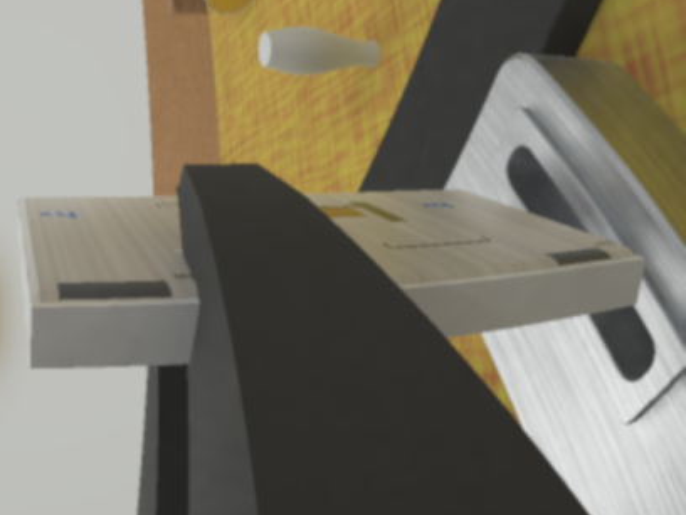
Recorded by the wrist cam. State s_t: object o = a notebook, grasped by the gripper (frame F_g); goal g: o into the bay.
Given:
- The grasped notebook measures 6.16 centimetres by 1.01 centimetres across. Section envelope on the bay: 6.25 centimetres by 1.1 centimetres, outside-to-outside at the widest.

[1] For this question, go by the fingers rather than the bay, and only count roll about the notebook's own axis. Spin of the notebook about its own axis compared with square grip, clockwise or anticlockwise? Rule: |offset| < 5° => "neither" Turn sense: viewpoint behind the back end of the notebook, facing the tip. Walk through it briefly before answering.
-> Across its tip, its midline runs from (531, 257) to (537, 219)
Square in the fingers, that would run from (525, 252) to (543, 224)
So it's rolled about 32° anticlockwise
Final answer: Anticlockwise
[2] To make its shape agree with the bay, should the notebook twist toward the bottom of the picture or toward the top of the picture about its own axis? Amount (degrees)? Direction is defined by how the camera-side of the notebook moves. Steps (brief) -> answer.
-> Across its tip, its midline runs from (531, 257) to (537, 219)
Matched to the bay, that would run from (525, 252) to (543, 224)
So it's rolled about 32° toward the top of the picture
Final answer: Down, 32°
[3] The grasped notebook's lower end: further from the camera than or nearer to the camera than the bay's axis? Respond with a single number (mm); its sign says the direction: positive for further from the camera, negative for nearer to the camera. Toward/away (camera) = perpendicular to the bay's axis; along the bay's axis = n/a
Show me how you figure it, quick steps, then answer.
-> Tip at (534, 238), bay at (576, 253)
Gap along the axis ≈ 12.5 mm
Pushed straight in, it lands at (573, 234)
Its miss has a component of 1.7 px further from the camera
Scale that way ≈ 3.13 px/mm
Offset = 1.7 / 3.13 = 0.5 mm
Final answer: 0.5
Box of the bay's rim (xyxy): [506, 149, 653, 378]
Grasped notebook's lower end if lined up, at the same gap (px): (537, 258)
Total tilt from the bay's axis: 0°
